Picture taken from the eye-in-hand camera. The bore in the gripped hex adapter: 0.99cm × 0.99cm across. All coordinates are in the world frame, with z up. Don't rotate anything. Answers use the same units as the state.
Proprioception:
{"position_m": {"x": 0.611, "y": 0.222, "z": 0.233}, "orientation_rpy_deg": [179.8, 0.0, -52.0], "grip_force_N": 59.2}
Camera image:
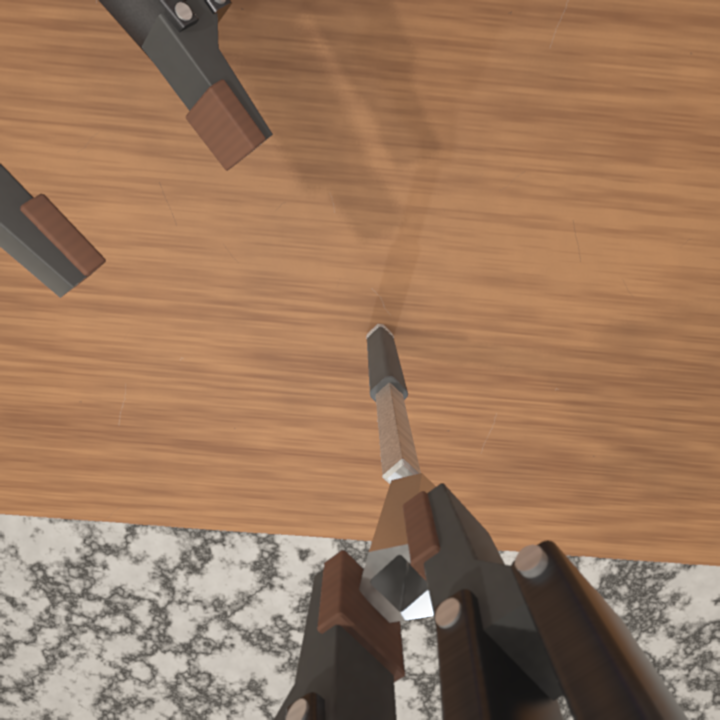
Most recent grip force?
59.2 N
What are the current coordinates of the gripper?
{"x": 0.611, "y": 0.222, "z": 0.233}
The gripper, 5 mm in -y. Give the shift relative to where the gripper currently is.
{"x": 0.000, "y": -0.005, "z": 0.000}
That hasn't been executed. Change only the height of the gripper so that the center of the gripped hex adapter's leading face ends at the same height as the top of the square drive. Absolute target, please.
{"x": 0.611, "y": 0.222, "z": 0.220}
